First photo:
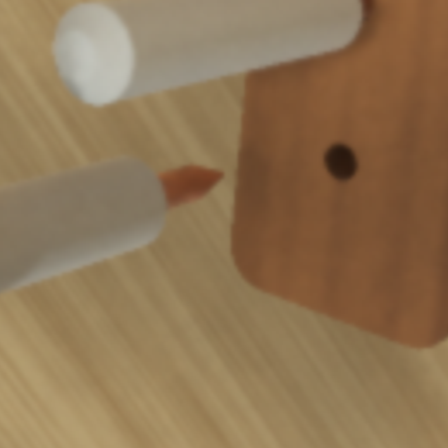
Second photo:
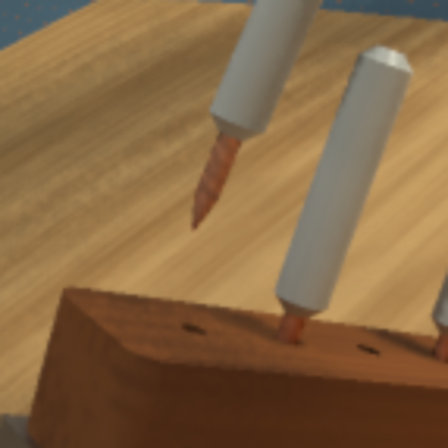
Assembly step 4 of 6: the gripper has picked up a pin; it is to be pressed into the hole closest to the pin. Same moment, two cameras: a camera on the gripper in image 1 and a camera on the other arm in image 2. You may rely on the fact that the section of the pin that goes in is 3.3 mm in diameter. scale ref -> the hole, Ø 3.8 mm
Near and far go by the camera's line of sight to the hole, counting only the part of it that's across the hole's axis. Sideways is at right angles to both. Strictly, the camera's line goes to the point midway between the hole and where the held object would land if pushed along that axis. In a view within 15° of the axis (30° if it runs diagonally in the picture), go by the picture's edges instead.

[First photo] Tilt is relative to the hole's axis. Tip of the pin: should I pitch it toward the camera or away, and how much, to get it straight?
Toward, 3.6°
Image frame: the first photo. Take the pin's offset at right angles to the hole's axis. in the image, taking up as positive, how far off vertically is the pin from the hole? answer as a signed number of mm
+2.4 mm
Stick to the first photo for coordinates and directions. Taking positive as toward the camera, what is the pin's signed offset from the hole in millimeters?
-5.6 mm
